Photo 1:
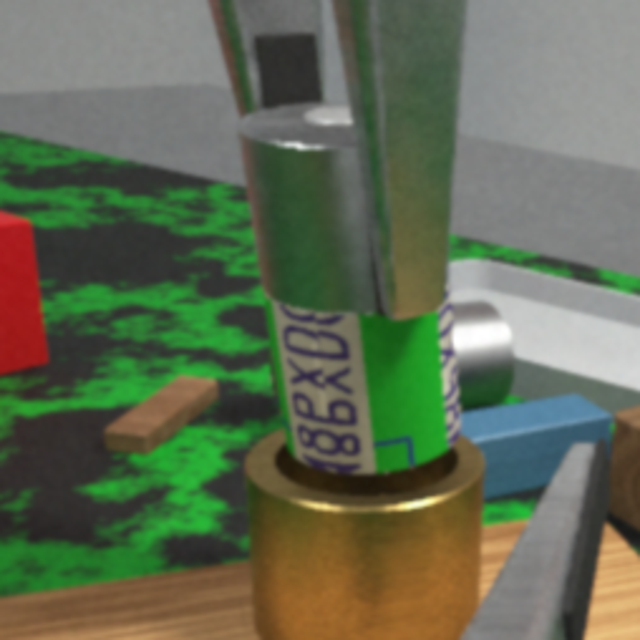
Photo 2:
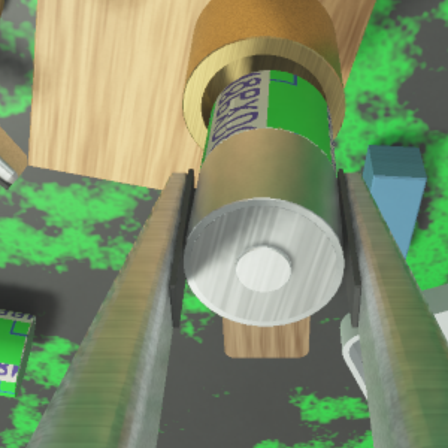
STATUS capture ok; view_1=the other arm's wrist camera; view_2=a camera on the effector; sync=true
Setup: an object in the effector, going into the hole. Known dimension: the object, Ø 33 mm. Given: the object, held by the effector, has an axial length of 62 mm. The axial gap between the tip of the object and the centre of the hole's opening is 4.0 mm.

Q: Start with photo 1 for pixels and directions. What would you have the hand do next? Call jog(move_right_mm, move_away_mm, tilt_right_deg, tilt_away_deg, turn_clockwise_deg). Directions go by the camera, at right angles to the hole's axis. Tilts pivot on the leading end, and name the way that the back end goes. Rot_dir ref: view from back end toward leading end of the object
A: jog(-1.3, -2.8, 5, 5, 0)
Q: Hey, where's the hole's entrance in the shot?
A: (368, 457)
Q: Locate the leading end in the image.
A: (375, 433)
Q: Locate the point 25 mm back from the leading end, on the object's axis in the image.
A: (362, 316)
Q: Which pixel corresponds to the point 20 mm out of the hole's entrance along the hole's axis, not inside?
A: (368, 361)
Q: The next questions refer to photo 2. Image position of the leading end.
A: (270, 125)
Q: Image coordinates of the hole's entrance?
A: (263, 110)
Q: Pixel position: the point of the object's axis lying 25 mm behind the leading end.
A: (268, 174)
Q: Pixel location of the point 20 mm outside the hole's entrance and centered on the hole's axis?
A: (263, 153)
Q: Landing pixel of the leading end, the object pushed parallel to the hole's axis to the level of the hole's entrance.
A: (270, 117)
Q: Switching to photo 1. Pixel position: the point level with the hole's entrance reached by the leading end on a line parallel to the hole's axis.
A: (375, 451)
